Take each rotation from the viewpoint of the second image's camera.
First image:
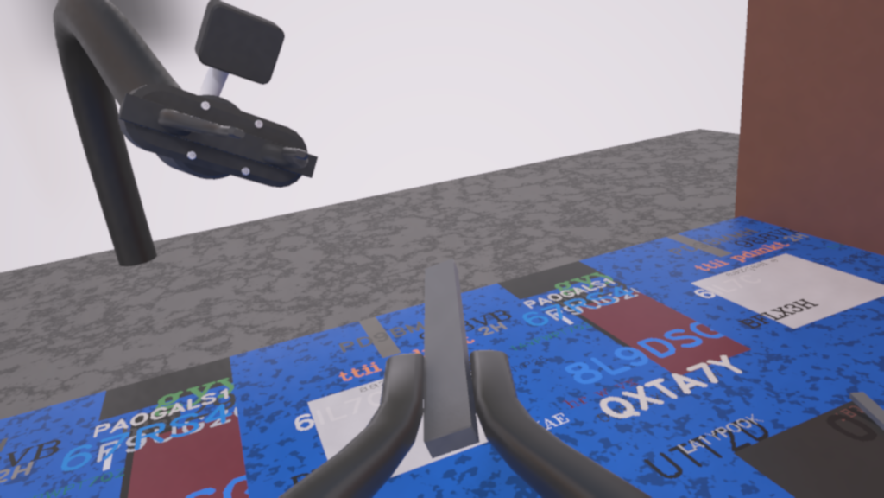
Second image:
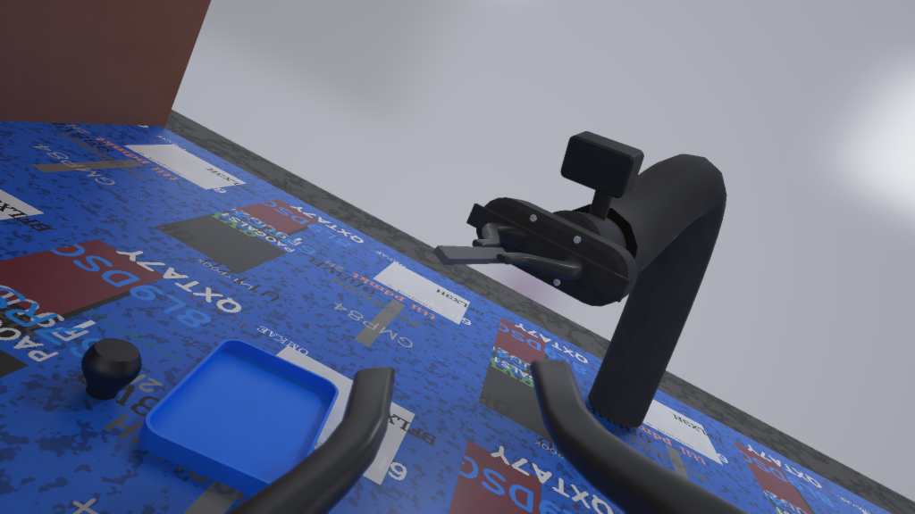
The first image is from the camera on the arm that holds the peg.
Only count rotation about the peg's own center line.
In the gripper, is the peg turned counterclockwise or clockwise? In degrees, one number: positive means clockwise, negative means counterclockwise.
20
